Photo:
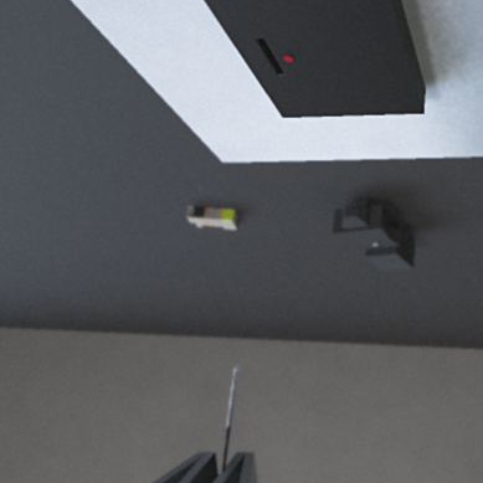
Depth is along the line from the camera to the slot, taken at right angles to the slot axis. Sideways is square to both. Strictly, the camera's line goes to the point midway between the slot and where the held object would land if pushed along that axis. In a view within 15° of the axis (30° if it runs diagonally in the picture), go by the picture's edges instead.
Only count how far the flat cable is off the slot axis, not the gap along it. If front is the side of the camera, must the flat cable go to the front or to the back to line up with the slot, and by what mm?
To the back, 4 mm.

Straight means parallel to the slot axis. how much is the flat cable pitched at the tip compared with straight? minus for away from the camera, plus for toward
+3°

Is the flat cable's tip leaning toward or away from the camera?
It's leaning toward the camera.

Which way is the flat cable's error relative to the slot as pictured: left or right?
Right
